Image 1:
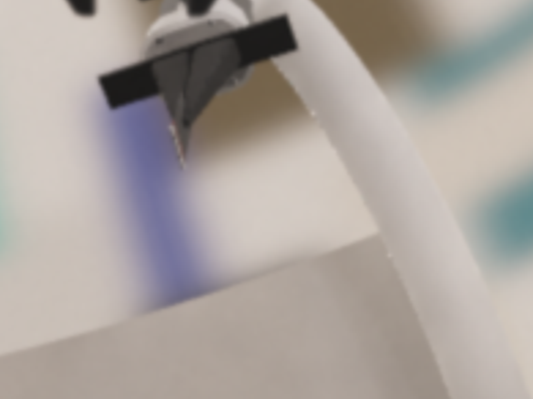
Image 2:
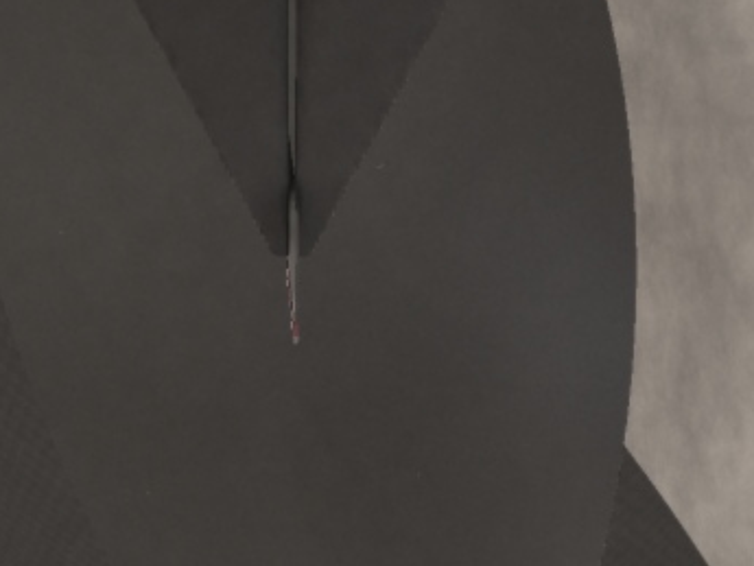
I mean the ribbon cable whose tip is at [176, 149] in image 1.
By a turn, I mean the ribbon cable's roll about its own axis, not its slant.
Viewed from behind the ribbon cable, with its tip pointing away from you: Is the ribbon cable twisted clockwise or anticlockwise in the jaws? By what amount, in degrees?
5° anticlockwise
